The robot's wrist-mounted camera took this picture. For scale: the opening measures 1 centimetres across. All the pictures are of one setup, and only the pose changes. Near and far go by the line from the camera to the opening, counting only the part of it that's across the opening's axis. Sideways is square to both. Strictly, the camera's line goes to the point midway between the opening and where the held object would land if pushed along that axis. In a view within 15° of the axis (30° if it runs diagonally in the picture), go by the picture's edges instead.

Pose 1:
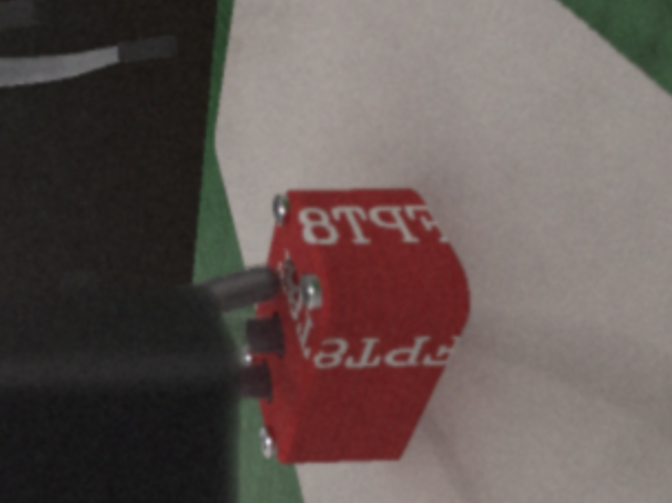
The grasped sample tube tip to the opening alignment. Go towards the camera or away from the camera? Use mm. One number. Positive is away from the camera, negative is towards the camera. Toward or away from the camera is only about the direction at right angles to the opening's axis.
-2.3
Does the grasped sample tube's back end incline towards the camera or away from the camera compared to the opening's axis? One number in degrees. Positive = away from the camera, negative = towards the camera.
7
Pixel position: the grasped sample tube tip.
(282, 277)

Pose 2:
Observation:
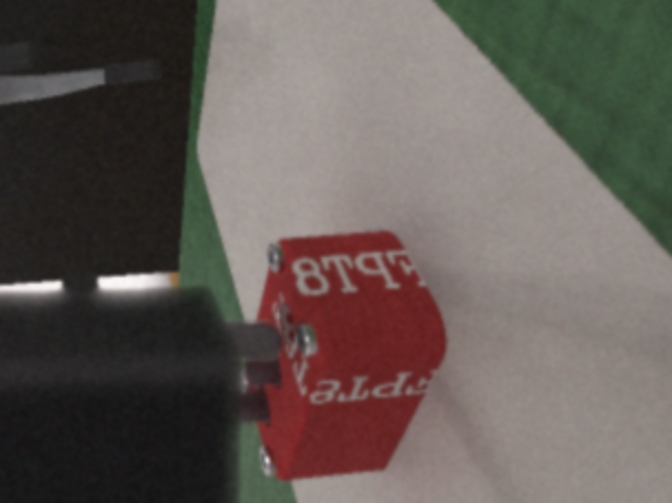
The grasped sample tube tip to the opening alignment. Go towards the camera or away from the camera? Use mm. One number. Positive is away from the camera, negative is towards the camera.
5.2
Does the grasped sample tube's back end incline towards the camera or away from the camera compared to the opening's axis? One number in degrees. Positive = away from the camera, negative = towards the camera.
-6
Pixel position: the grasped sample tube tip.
(283, 340)

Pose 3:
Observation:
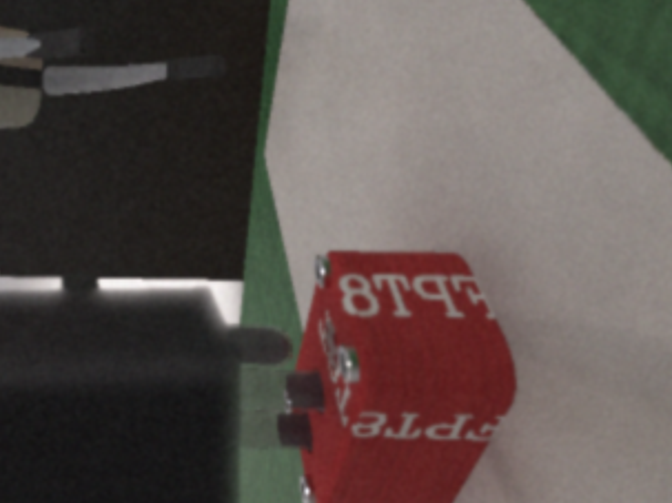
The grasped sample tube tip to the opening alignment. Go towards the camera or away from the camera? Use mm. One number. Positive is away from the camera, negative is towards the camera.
1.2
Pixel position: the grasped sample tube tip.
(292, 347)

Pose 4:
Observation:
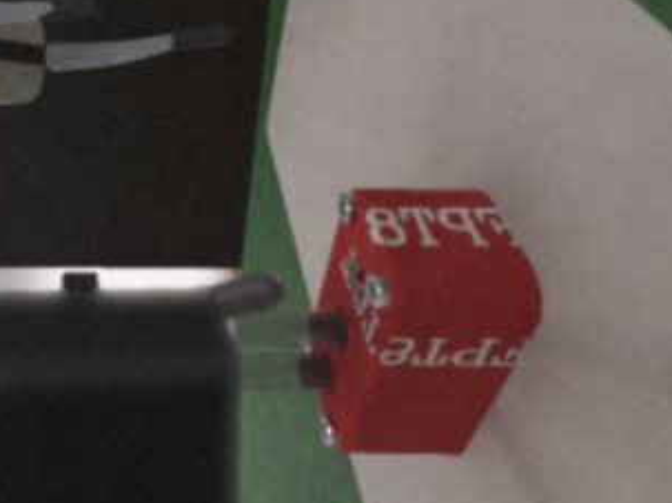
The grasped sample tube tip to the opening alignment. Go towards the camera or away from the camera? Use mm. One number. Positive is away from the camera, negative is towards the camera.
5.0
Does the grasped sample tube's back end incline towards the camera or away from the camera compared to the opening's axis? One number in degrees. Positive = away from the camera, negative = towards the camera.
10
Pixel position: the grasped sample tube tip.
(284, 287)

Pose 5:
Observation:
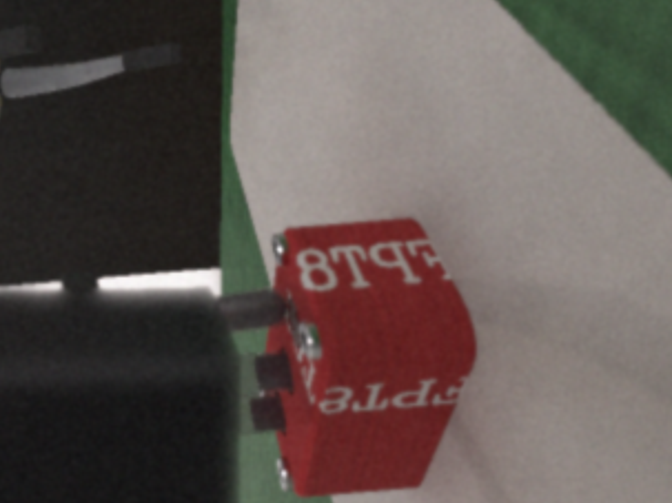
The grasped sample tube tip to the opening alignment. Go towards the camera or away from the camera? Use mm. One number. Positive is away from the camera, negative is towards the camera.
-0.9
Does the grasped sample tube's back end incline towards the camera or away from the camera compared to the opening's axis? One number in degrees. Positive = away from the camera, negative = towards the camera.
4
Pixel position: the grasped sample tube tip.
(289, 304)

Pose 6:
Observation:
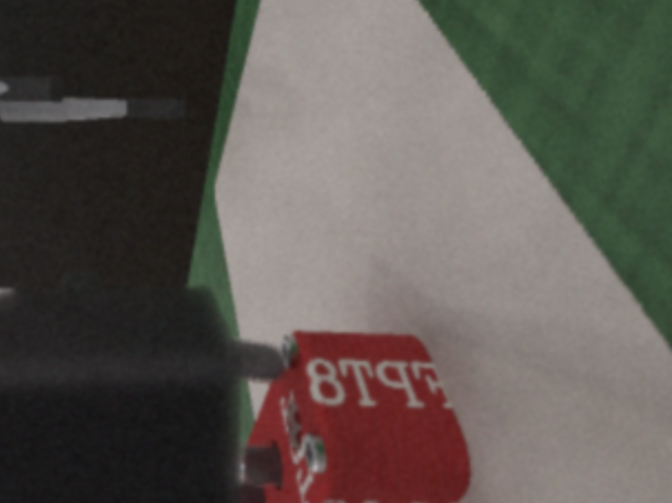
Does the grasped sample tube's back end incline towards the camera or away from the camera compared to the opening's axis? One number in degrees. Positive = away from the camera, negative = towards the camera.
-3
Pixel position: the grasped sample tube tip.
(286, 365)

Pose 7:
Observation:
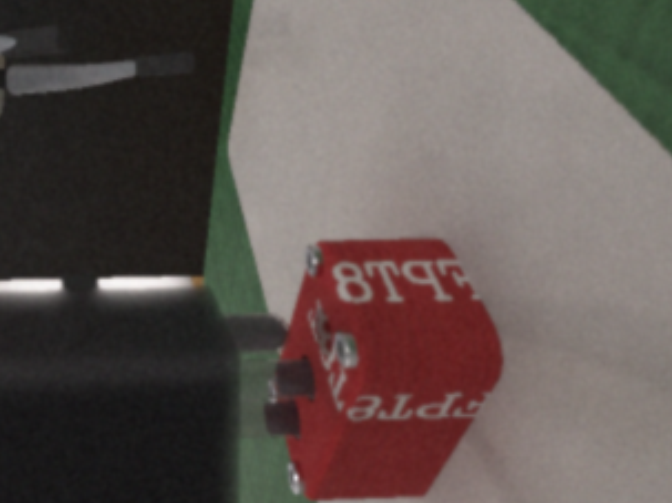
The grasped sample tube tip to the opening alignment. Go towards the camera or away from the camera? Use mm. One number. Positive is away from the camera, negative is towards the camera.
-0.1
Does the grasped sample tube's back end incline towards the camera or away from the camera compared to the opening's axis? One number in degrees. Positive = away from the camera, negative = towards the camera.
0
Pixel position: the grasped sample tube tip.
(289, 332)

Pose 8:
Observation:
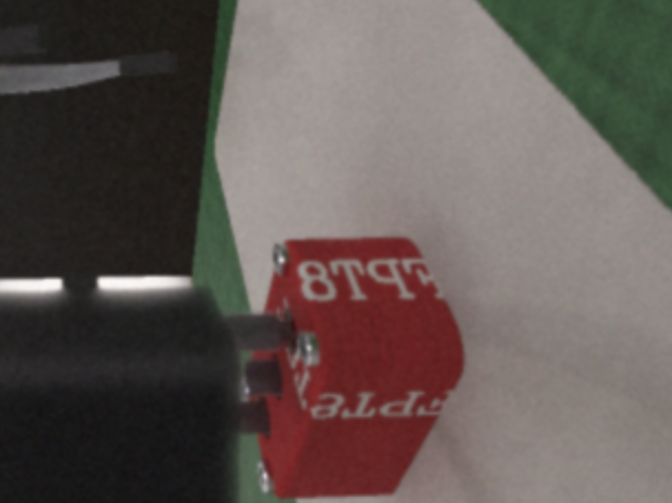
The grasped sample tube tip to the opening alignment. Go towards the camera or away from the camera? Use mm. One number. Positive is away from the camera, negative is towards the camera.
0.0
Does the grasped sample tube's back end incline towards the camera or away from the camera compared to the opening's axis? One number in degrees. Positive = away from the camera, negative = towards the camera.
0
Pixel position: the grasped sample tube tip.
(289, 331)
